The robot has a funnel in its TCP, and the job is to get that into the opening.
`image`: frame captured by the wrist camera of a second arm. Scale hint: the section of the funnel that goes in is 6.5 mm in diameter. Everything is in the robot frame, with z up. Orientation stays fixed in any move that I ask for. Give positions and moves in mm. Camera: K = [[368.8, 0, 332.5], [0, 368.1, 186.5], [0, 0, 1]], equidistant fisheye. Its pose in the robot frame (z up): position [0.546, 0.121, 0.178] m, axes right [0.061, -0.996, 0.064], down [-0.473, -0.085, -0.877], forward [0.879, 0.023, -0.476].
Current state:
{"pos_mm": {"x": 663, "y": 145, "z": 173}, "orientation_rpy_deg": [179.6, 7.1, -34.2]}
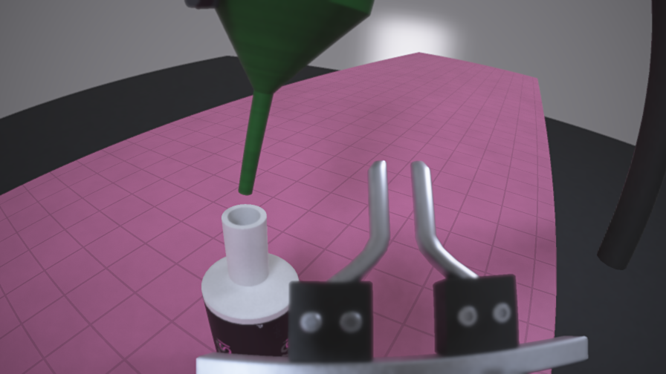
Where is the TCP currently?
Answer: {"x": 663, "y": 145, "z": 173}
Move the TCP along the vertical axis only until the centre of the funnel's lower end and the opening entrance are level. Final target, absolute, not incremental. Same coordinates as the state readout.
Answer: {"x": 663, "y": 145, "z": 166}
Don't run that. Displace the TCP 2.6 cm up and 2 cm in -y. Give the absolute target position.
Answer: {"x": 663, "y": 125, "z": 199}
